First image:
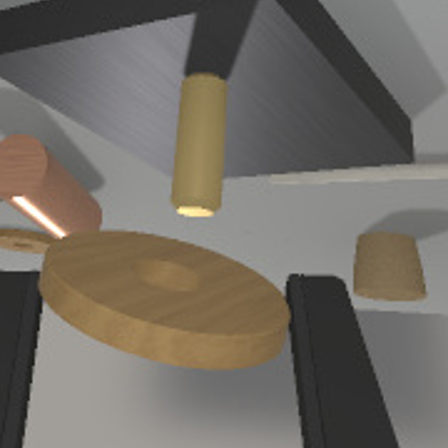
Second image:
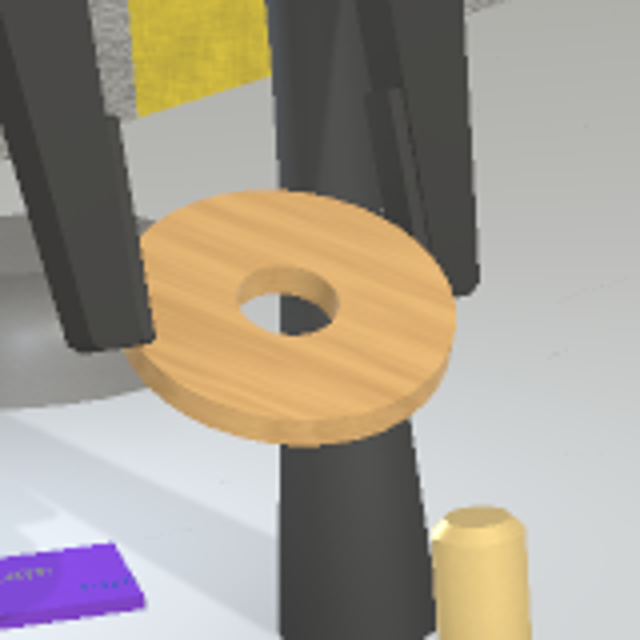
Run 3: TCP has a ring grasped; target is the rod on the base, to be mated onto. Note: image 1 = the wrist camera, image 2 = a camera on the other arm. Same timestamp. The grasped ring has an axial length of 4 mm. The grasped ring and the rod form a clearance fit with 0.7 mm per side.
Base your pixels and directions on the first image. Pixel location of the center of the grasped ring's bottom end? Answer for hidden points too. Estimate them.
(167, 274)
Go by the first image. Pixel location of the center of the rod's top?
(195, 212)
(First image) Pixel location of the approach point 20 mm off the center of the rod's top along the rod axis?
(186, 322)
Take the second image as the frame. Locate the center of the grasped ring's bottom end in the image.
(284, 327)
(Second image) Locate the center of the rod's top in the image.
(477, 516)
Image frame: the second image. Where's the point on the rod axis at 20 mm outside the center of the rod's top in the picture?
(466, 336)
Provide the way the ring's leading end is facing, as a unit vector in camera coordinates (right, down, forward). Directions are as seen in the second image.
[-0.10, 0.77, 0.64]
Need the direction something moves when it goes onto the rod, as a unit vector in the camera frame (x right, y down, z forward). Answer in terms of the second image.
[0.07, 0.98, 0.21]
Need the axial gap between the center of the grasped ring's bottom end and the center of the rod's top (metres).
0.017
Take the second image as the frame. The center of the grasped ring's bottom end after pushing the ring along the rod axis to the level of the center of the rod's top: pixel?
(294, 470)
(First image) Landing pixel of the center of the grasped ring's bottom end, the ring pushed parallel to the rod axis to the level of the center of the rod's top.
(177, 166)
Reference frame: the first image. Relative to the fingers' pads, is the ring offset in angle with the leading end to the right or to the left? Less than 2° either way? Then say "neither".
Right
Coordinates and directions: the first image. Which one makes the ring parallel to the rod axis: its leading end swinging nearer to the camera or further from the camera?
Further
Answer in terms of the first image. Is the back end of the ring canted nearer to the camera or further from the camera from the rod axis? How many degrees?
28° further
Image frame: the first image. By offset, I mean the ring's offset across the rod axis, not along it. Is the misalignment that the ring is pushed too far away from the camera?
No
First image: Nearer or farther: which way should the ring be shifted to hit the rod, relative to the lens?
Farther
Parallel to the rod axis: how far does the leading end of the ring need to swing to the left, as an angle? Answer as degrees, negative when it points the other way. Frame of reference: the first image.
8
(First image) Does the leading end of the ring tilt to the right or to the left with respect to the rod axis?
Right
